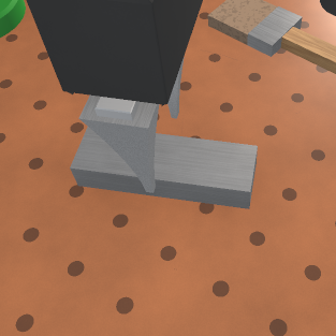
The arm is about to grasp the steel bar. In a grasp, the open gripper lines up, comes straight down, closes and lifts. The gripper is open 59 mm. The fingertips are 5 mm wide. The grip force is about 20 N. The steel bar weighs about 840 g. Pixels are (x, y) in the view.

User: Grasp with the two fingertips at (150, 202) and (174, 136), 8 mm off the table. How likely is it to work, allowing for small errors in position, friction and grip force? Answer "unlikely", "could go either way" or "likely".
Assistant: likely
